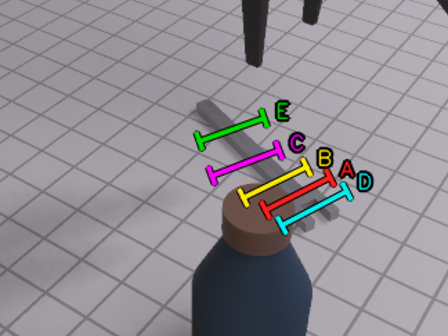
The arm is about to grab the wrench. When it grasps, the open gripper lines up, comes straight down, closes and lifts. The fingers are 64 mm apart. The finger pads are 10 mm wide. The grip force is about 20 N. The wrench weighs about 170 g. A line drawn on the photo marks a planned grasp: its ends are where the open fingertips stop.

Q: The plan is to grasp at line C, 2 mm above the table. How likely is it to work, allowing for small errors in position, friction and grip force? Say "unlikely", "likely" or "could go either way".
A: likely
